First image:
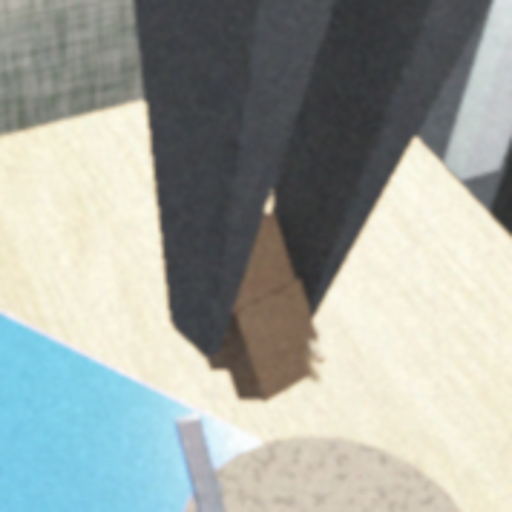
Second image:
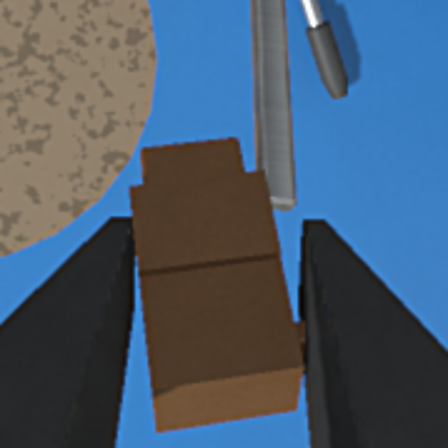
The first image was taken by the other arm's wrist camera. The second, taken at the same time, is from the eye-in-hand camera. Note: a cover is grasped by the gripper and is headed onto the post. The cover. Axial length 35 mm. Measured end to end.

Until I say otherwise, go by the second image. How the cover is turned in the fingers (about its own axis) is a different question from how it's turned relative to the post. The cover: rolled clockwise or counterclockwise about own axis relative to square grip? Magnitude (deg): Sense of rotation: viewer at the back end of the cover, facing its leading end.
0 degrees
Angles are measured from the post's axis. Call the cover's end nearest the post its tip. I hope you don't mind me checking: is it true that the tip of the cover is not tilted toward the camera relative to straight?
Yes
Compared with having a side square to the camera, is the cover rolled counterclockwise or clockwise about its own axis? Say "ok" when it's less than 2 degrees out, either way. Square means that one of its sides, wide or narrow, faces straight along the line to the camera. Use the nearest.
clockwise
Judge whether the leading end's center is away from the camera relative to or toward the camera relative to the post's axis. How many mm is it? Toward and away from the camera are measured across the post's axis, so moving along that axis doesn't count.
toward, 16.6 mm
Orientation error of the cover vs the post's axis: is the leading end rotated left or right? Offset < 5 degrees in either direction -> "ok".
left
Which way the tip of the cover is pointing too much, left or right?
It points too much to the left.
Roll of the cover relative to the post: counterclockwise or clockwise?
counterclockwise
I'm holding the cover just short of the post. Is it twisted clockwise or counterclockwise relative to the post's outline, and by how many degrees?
Counterclockwise, 13 degrees.
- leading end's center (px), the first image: (274, 388)
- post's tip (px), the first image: (186, 416)
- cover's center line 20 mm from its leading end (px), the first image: (245, 300)
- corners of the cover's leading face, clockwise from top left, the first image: (236, 400), (281, 374), (313, 375), (266, 403)
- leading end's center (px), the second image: (190, 162)
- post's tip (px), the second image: (276, 207)
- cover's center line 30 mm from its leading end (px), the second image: (221, 360)
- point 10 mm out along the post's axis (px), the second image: (279, 265)
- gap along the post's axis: 2.3 mm
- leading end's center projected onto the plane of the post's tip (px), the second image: (190, 149)
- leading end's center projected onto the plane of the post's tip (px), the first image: (276, 398)
